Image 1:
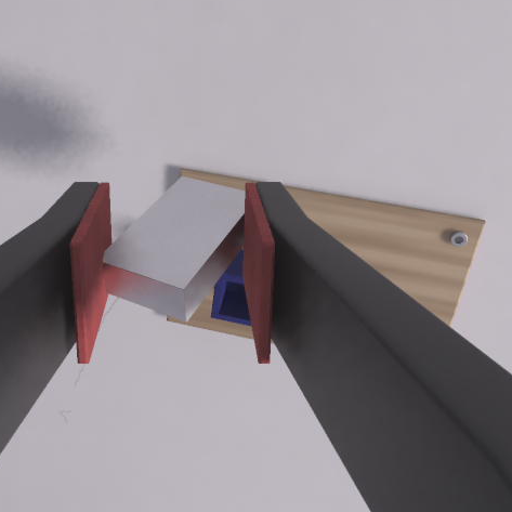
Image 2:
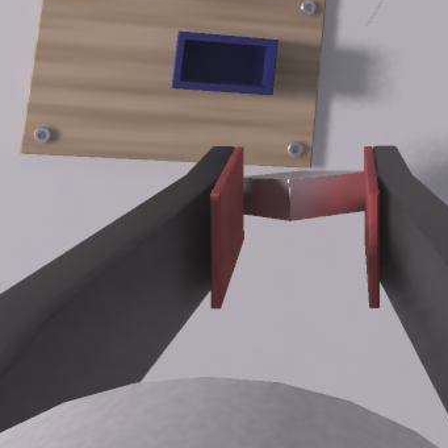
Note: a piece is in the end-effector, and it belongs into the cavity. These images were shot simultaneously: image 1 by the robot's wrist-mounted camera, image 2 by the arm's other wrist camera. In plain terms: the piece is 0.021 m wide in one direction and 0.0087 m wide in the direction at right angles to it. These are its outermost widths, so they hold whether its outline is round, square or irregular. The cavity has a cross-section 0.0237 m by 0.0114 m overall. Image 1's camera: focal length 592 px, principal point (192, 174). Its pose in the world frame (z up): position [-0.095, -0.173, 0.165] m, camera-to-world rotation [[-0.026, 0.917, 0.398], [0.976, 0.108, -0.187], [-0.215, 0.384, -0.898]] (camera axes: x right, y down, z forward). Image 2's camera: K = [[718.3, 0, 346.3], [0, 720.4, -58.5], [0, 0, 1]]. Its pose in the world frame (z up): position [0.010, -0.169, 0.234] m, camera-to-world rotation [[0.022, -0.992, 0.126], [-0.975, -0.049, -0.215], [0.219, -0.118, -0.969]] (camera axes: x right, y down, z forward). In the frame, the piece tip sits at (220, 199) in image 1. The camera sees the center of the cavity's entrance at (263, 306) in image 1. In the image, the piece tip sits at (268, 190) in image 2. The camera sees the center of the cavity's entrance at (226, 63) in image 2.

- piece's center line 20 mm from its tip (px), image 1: (179, 246)
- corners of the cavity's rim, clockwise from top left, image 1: (222, 280), (310, 297), (303, 332), (218, 314)
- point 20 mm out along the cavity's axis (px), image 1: (254, 354)
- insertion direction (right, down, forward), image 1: [0.21, -0.38, 0.90]
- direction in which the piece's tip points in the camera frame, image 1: [0.49, -0.48, 0.73]
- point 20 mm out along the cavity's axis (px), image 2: (230, 67)
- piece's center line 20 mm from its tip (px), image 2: (301, 193)
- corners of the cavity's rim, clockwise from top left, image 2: (184, 39), (270, 46), (266, 87), (179, 81)
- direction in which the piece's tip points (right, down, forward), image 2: [-0.49, 0.26, 0.83]
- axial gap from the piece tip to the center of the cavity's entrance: 5.3 mm
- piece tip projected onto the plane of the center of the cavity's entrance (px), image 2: (266, 186)
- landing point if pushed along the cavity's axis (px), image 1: (223, 190)
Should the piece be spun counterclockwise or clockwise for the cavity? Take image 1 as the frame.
Clockwise
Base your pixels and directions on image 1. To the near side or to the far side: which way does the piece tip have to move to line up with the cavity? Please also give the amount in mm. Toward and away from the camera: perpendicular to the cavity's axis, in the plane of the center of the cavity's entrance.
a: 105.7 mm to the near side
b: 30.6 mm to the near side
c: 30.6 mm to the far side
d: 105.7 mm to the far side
c
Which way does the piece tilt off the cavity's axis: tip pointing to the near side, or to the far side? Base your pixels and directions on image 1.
near side
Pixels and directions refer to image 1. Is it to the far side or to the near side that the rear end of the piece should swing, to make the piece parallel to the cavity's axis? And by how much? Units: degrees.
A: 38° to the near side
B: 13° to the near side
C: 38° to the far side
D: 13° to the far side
B
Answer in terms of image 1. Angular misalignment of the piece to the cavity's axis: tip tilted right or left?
right
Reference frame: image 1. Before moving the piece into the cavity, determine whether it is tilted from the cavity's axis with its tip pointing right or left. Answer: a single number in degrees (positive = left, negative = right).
-15
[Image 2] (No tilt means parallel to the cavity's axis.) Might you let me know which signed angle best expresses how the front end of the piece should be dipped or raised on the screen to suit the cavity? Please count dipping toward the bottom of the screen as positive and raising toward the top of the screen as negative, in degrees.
-9°
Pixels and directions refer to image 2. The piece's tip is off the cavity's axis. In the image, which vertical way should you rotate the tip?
Up
